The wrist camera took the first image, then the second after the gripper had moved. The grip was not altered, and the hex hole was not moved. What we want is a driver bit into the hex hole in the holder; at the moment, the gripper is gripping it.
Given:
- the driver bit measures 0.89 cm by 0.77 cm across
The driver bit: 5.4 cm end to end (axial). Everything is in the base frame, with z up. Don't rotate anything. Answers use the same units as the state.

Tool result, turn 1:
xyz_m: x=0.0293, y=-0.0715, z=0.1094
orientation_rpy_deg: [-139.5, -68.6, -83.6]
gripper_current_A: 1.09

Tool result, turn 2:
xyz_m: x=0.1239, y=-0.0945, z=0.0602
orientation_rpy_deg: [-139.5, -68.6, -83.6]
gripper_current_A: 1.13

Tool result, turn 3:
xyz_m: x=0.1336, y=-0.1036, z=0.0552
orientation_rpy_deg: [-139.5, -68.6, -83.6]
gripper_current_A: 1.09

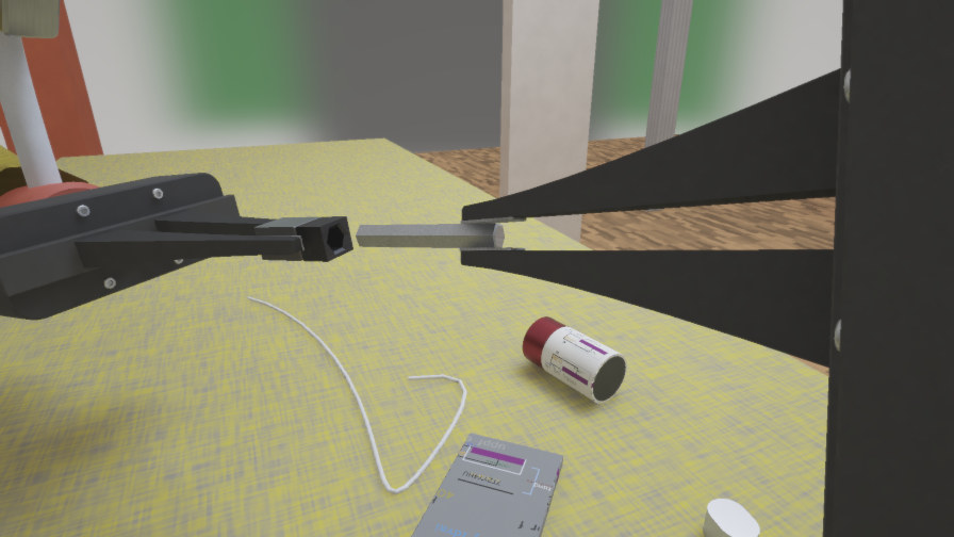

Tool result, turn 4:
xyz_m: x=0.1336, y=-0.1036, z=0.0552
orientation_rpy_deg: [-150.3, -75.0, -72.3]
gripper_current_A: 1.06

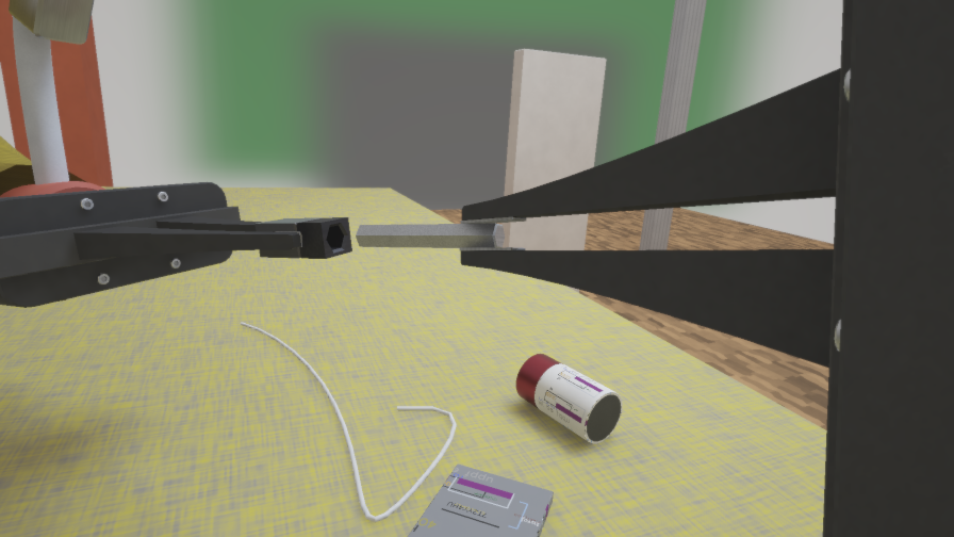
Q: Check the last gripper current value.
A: 1.06 A

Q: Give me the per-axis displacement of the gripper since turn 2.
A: x=0.0097, y=-0.0091, z=-0.0050
